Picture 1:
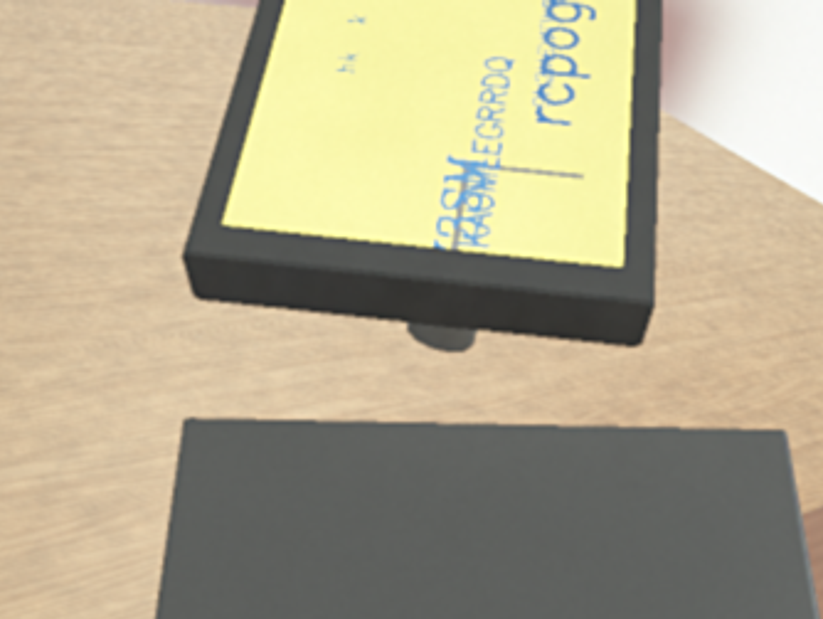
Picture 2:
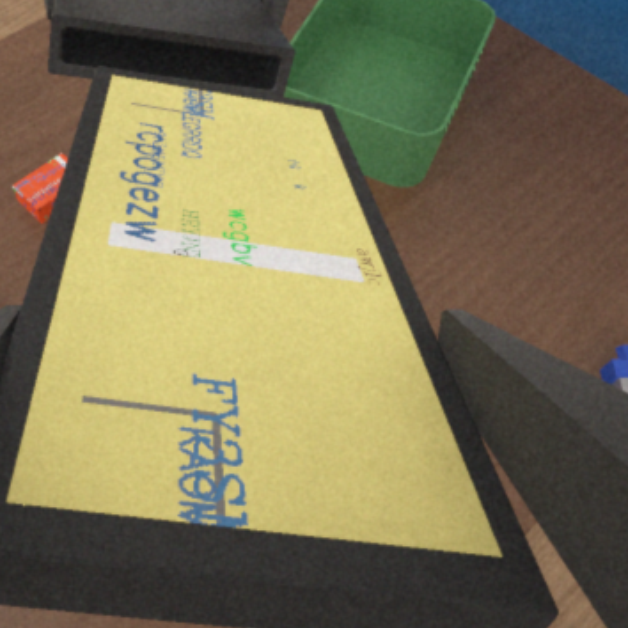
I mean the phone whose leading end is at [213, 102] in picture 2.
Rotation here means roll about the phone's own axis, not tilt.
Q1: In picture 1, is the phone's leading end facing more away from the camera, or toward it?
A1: Toward
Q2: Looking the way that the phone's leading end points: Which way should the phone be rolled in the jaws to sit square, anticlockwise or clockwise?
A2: Anticlockwise
